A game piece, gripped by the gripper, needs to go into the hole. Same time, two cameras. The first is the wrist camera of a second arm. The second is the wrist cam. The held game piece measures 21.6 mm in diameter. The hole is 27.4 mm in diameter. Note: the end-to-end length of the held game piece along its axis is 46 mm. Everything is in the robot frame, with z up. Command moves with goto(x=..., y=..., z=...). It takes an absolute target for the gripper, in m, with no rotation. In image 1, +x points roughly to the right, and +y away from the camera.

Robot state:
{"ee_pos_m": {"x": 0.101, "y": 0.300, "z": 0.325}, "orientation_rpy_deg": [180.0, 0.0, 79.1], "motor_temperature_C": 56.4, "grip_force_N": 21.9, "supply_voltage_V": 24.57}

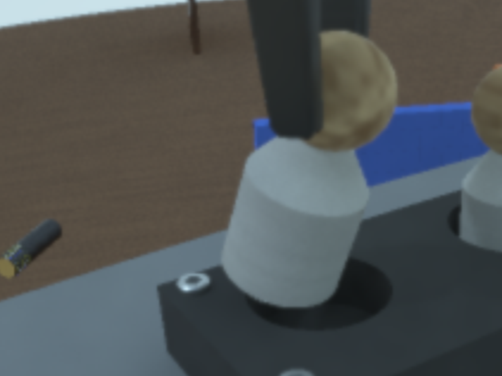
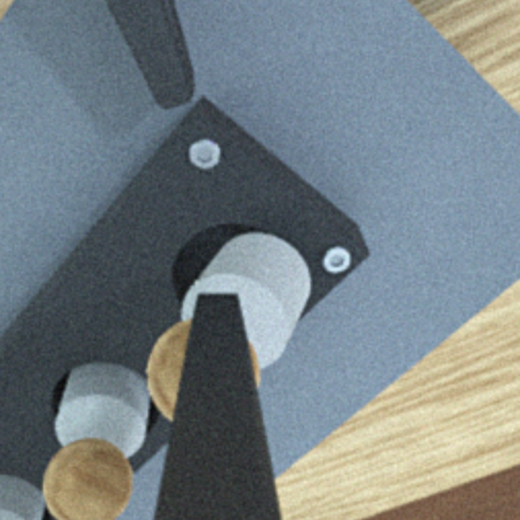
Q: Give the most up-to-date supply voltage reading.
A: 24.57 V
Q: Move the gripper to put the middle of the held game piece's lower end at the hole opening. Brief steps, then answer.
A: Now at {"x": 0.101, "y": 0.300, "z": 0.325}
Move by {"x": 0.007, "y": 0.002, "z": -0.005}
x: 0.101 + 0.007 = 0.108
y: 0.300 + 0.002 = 0.302
z: 0.325 - 0.005 = 0.320
Final answer: goto(x=0.108, y=0.302, z=0.320)
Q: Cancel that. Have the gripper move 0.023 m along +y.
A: goto(x=0.101, y=0.323, z=0.325)
